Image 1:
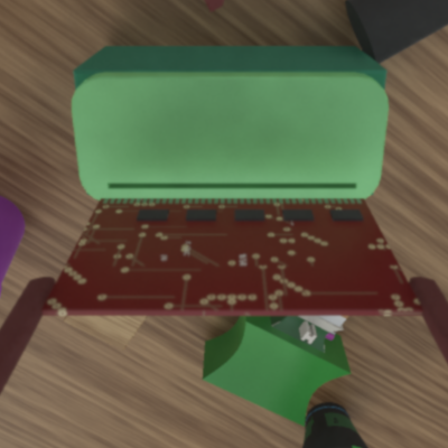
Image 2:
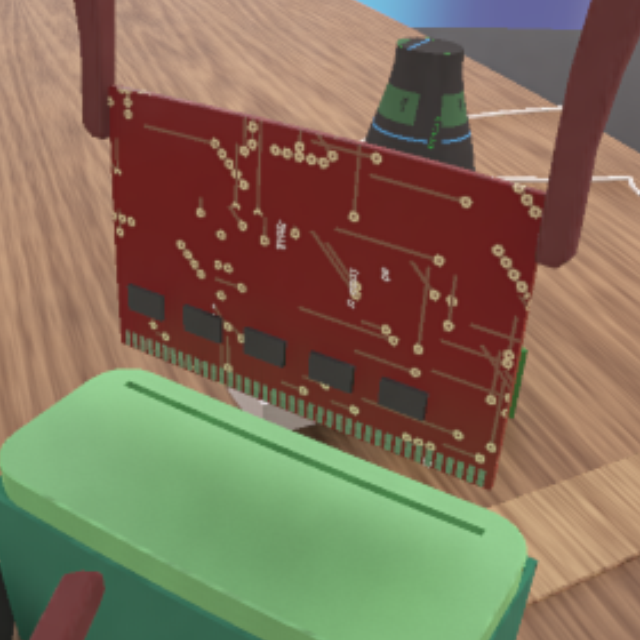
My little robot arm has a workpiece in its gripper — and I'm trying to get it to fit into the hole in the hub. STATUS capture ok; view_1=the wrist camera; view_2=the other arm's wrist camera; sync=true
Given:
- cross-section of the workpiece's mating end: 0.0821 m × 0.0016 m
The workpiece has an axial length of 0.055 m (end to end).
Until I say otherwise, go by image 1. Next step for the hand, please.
It's lined up and straight, so guide it straight in.
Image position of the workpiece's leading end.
(232, 200)
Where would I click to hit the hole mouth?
(232, 186)
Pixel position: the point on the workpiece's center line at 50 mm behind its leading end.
(232, 299)
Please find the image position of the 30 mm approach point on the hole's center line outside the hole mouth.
(232, 231)
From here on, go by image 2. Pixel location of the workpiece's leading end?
(289, 409)
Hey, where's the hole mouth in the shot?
(288, 452)
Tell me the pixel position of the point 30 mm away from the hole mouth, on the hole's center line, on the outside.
(293, 319)
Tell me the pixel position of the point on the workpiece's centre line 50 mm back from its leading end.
(301, 156)
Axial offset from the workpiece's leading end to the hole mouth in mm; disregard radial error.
10.3 mm
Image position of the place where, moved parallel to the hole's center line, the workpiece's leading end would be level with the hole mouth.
(288, 452)
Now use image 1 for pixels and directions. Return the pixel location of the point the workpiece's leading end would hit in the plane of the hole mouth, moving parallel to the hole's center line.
(232, 186)
